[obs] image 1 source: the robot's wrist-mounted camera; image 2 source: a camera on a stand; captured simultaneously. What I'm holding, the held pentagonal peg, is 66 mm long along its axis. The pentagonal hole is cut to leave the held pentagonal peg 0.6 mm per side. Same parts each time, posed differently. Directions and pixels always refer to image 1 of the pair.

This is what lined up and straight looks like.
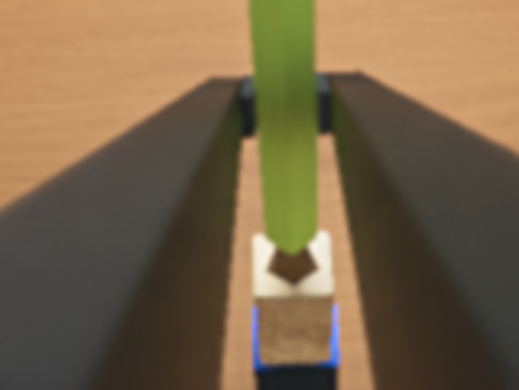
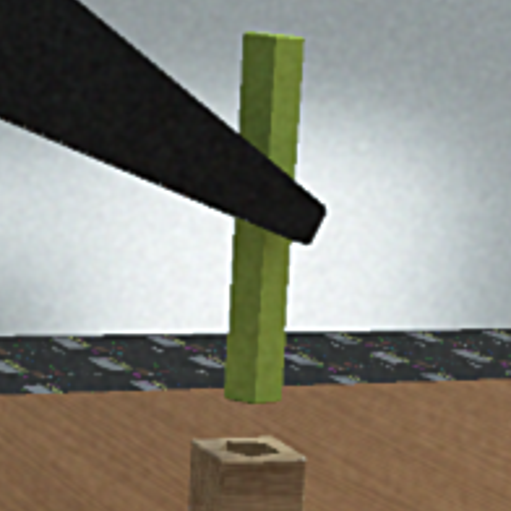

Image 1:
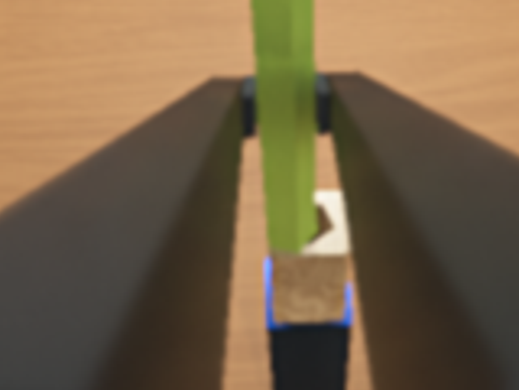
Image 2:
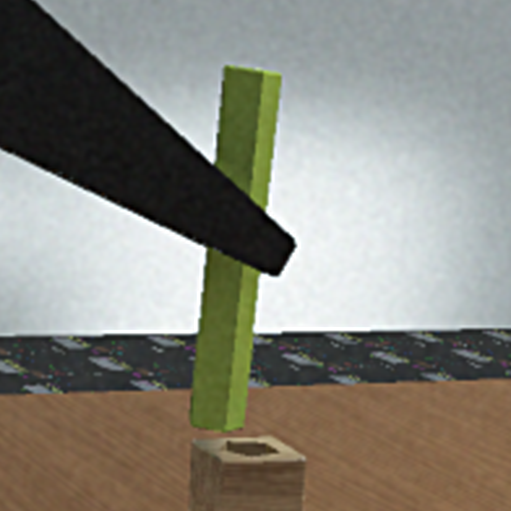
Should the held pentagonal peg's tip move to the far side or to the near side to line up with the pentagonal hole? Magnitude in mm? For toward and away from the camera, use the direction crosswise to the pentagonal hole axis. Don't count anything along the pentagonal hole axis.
6.0 mm to the far side
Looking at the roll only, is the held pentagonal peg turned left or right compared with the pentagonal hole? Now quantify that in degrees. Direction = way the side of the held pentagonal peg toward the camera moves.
18 degrees right
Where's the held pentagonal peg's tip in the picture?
(289, 234)
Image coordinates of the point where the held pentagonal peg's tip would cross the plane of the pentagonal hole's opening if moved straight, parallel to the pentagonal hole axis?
(289, 245)

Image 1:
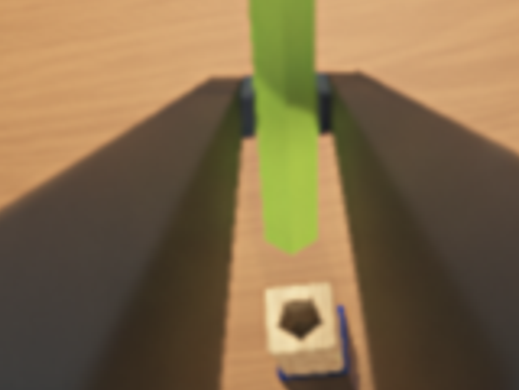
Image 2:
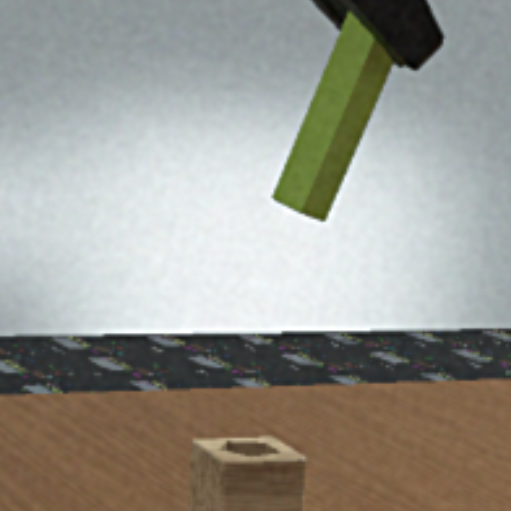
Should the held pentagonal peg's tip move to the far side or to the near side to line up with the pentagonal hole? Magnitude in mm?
3.3 mm to the near side
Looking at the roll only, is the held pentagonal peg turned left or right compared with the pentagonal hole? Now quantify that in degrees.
0 degrees
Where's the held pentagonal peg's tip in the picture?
(291, 234)
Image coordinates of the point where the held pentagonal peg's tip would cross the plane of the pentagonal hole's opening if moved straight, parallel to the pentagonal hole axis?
(315, 298)

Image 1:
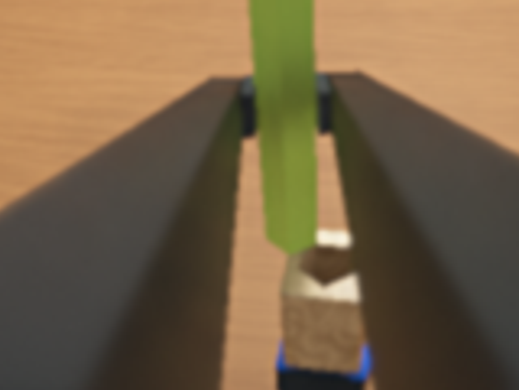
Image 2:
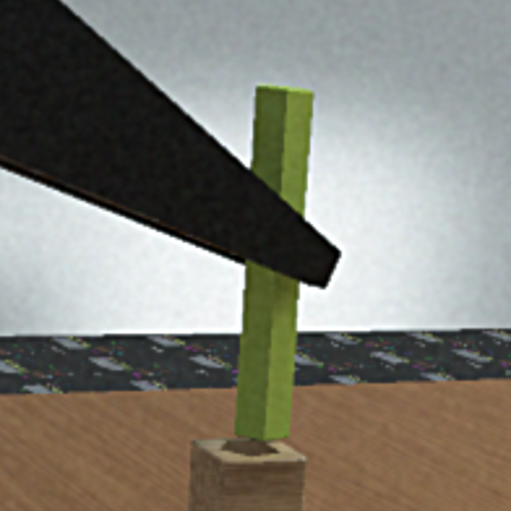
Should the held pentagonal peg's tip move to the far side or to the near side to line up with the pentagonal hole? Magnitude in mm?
7.3 mm to the near side
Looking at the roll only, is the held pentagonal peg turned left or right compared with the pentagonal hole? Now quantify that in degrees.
1 degree right
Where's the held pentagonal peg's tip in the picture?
(292, 236)
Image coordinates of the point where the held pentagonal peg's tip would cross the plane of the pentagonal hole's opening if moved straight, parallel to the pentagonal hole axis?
(292, 237)

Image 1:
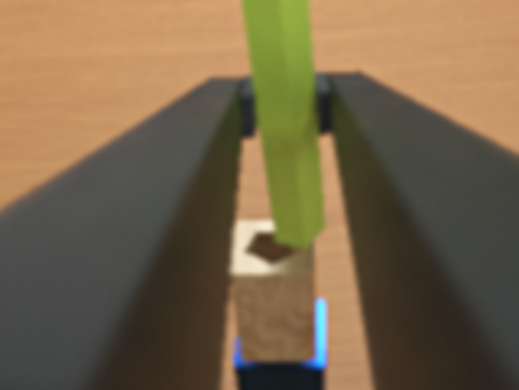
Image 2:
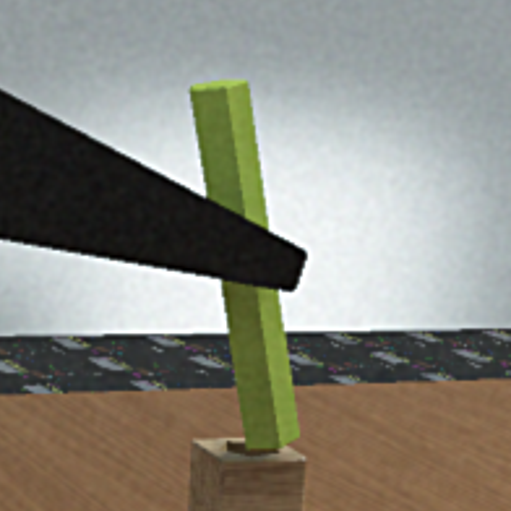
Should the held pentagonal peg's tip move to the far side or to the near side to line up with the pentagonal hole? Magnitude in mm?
1.6 mm to the near side
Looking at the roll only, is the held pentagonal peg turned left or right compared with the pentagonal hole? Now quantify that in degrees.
14 degrees right
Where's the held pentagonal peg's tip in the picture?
(298, 229)
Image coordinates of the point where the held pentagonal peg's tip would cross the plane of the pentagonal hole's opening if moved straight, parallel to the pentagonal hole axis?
(299, 238)

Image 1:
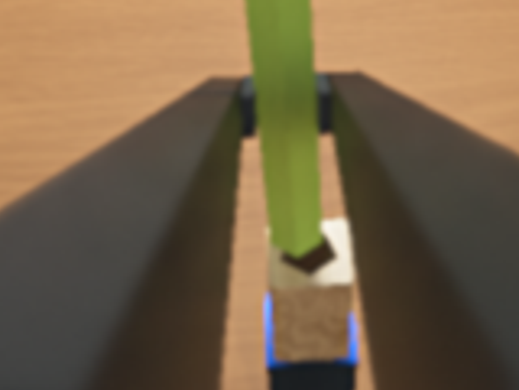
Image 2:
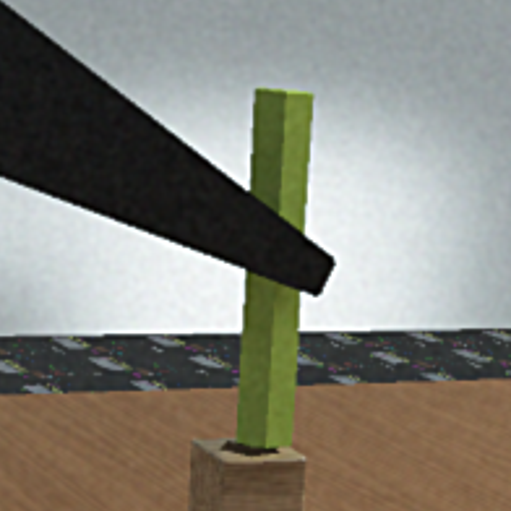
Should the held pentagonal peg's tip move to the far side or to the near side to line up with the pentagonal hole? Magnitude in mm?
3.9 mm to the near side
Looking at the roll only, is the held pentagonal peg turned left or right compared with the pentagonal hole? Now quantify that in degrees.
0 degrees
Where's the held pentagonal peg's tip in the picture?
(296, 237)
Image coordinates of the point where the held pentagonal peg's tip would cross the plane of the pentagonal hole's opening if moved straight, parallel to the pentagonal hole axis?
(296, 238)
